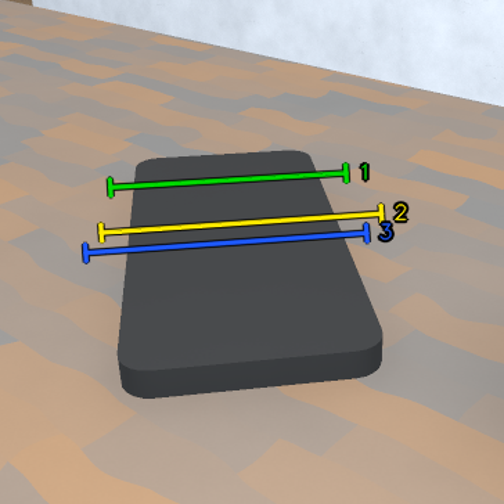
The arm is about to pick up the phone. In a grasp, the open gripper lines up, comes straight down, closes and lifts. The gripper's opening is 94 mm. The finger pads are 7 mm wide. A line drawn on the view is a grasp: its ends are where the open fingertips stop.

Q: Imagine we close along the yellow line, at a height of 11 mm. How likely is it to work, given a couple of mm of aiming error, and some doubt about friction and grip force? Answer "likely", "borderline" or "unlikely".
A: unlikely
